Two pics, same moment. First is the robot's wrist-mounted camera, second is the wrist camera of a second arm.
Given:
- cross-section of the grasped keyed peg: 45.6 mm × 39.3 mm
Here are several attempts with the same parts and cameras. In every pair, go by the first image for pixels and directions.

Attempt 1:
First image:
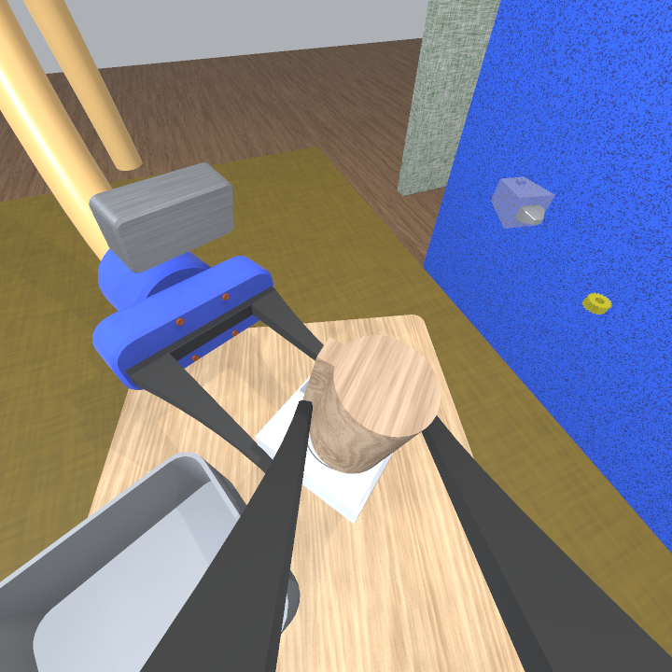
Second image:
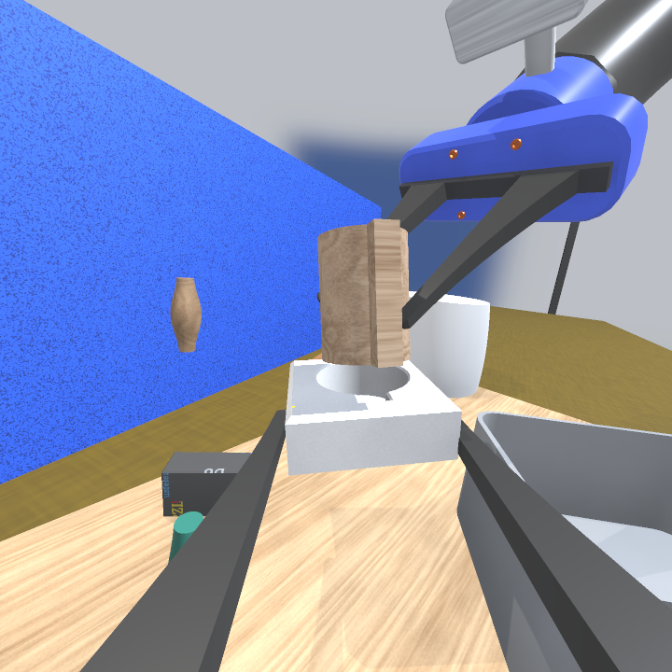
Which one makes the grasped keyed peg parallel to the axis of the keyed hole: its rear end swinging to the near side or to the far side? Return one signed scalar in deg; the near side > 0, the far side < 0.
-4.4
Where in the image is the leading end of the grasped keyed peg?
(349, 430)

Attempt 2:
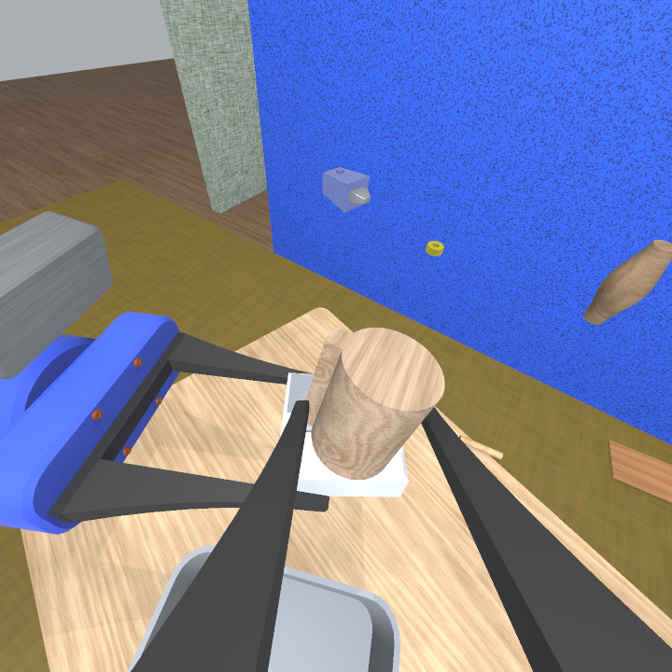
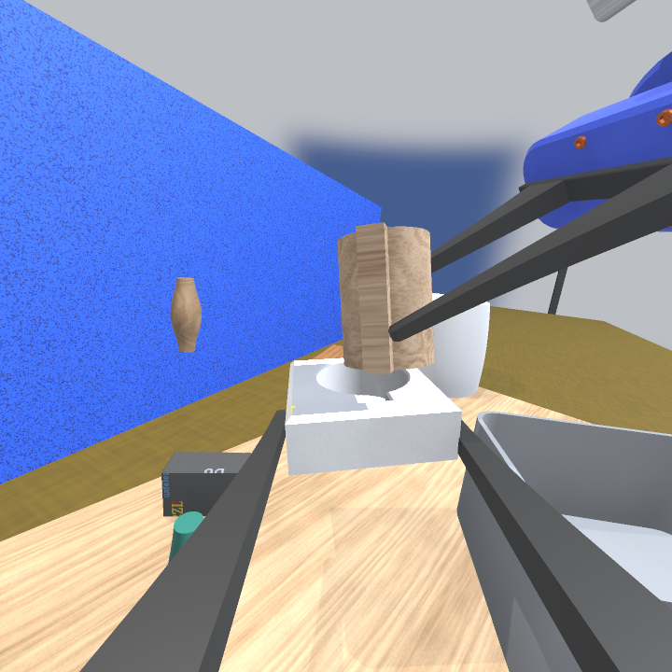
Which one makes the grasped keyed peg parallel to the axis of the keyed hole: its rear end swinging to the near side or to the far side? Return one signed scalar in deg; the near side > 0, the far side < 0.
+3.1
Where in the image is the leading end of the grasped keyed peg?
(351, 438)
